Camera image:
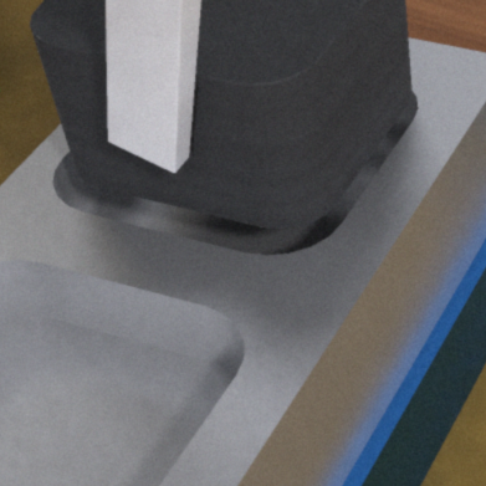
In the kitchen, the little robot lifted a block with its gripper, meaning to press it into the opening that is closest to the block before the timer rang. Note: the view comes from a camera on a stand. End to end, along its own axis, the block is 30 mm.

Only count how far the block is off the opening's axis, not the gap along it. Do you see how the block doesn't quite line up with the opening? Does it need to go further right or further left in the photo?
It needs to go further left.

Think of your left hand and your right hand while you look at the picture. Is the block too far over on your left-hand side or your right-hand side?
It's too far over on the right-hand side.
